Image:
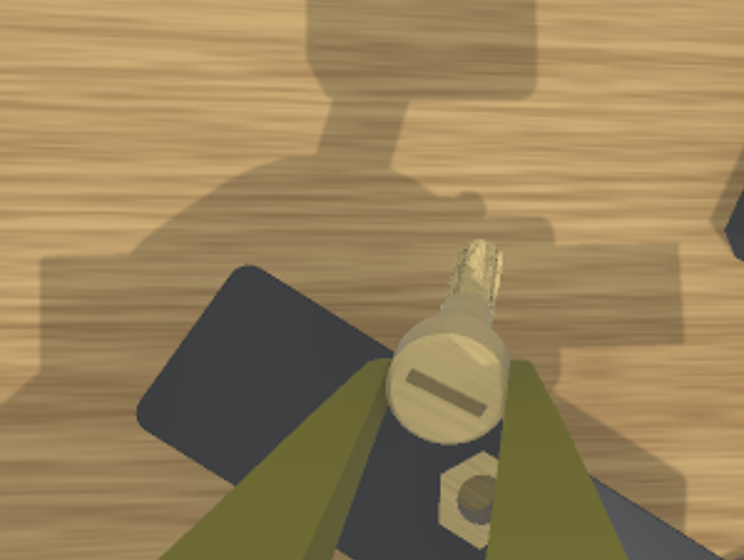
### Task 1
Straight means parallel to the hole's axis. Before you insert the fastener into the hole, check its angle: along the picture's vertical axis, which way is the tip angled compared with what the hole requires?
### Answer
Up

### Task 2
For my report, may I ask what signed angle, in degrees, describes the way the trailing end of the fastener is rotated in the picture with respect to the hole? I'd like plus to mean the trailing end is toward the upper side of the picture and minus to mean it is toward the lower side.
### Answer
-29.7°

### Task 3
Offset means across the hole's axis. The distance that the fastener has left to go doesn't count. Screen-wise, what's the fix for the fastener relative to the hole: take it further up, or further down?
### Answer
Take it further down on the screen.

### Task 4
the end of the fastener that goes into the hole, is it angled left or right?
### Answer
right

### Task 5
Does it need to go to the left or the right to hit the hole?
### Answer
right

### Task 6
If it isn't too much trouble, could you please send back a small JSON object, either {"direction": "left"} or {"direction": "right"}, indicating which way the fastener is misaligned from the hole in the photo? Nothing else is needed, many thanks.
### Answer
{"direction": "left"}

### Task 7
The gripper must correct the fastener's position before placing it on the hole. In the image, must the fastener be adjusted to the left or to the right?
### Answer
To the right
